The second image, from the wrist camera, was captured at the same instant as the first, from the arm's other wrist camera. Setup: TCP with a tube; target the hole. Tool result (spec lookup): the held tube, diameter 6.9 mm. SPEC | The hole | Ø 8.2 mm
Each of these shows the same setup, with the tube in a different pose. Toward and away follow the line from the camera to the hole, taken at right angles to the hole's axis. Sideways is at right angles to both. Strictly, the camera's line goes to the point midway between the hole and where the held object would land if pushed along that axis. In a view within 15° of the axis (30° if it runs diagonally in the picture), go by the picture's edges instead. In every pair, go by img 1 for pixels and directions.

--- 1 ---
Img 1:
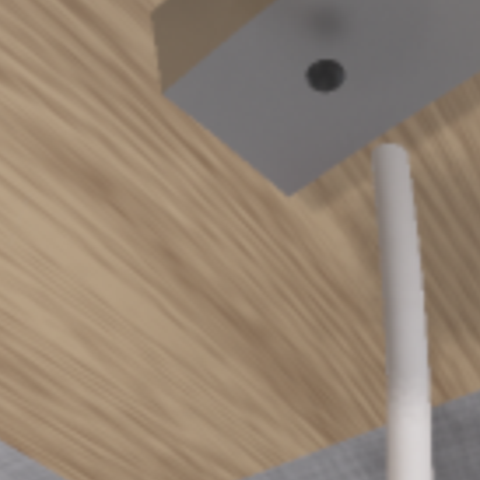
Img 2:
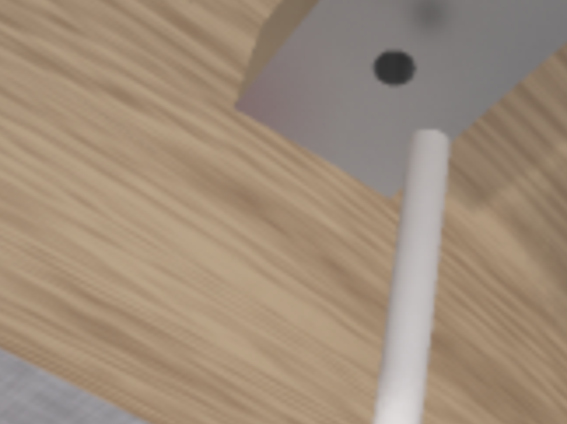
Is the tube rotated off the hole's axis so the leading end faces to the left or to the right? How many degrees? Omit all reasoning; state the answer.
12° right
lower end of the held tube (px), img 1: (389, 155)

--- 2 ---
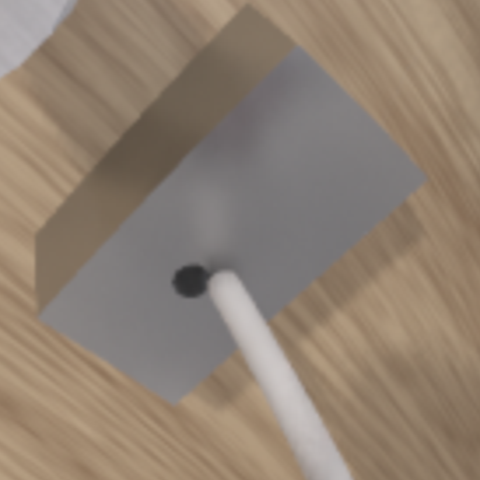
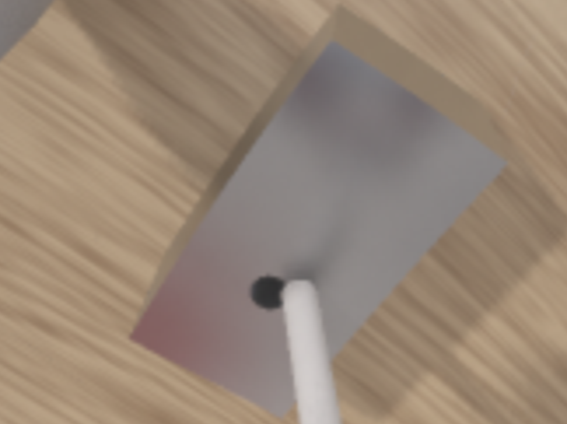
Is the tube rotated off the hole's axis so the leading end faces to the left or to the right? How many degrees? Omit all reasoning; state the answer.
7° left
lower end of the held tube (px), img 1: (223, 284)
